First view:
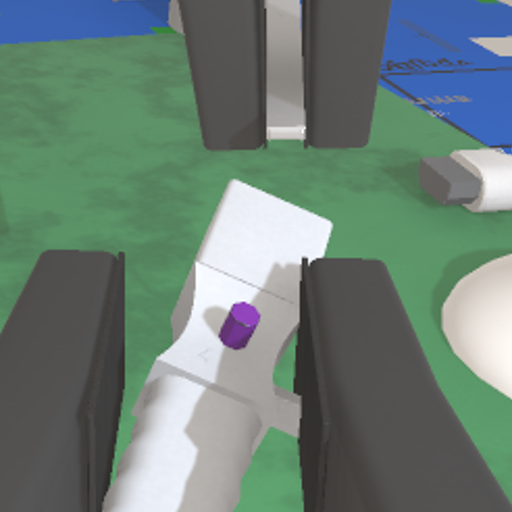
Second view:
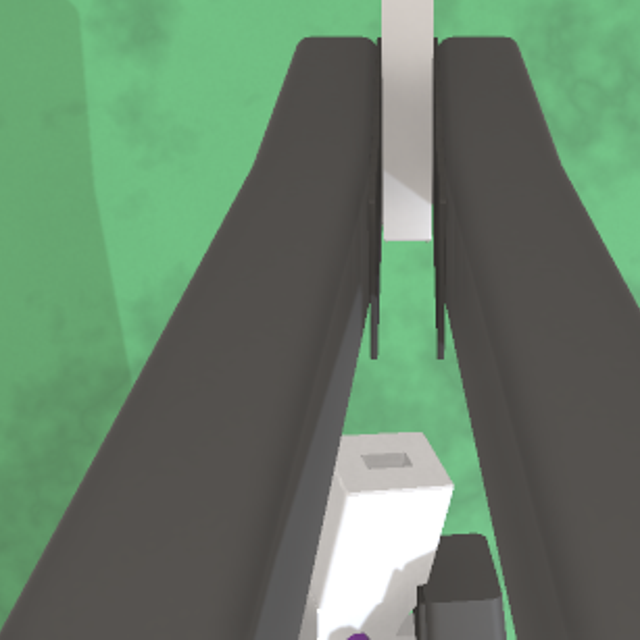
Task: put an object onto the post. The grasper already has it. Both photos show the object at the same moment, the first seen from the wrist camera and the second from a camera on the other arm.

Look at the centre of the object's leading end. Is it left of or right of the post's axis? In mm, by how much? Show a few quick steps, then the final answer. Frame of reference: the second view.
Leading end at [386, 460], post at [407, 239]
Gap along the axis ≈ 26.4 mm
Pushed straight on, it lands at [385, 259]
Its miss has a component of 22.0 px left
Scale that way ≈ 8.95 px/mm
Offset = 22.0 / 8.95 = 2.5 mm
Final answer: 2.5 mm left

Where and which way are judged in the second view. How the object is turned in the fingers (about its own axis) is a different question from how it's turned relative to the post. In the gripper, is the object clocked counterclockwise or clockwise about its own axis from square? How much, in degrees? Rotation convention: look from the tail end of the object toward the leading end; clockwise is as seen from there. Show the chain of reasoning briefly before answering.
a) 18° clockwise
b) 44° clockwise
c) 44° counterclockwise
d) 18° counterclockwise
Across its leading end, its midline runs from [332, 464] to [439, 457]
Square in the fingers, that would run from [329, 452] to [443, 468]
So it's rolled about 18° clockwise
Final answer: a

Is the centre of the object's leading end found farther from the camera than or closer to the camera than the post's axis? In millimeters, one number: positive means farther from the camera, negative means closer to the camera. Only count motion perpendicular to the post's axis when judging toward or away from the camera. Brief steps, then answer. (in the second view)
The second view: leading end at [386, 460], post at [407, 239]
The first view: leading end at [268, 228], post at [285, 135]
Let g be the gap along the axis, d the offset away from the second view's camera, and s the offset to the right in the second view
s ≈ -2.5 mm
In the second view it looks 25.6 mm out along the axis: 0.88 g - 0.47 d = 25.6
In the first view it looks 11.4 mm out along the axis: 0.58 g + 0.81 d + 0.02 s = 11.4
Solving: g = 26.5 mm, d = -4.8 mm
Final answer: -4.8

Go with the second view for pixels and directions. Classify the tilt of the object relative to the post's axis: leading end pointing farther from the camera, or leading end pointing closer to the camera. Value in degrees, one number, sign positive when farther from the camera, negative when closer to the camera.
1

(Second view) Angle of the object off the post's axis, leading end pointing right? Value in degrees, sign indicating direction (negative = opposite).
13

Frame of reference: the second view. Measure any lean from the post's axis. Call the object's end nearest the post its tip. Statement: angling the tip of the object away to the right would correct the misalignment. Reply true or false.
false

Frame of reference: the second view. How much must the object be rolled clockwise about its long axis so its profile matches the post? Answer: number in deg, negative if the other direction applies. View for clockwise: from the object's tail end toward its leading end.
-21

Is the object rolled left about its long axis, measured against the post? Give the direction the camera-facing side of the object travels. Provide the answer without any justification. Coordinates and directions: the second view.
no

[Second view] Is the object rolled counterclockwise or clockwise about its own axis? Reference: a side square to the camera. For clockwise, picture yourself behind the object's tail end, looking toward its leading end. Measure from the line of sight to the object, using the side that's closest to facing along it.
clockwise
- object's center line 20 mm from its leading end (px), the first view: [229, 337]
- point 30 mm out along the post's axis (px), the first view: [288, 276]
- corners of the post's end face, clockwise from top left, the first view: [267, 130], [304, 129], [304, 140], [267, 141]
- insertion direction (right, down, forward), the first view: [0.04, -0.66, 0.75]
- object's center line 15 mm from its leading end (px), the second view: [360, 564]
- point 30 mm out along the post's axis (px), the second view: [407, 459]
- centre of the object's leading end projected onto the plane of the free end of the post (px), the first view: [268, 107]
